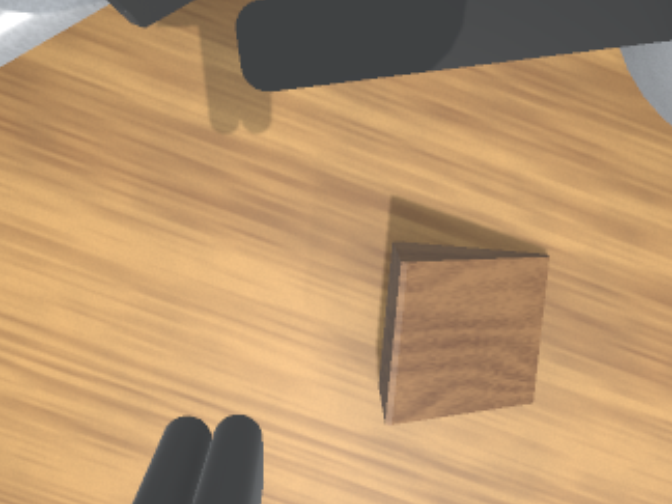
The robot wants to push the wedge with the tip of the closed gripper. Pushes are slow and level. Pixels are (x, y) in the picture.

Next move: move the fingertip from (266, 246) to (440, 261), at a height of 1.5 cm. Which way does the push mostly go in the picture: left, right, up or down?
right

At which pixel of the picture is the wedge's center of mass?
(447, 328)

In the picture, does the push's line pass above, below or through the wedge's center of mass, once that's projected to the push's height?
Above it

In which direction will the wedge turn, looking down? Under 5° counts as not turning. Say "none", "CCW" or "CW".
CW
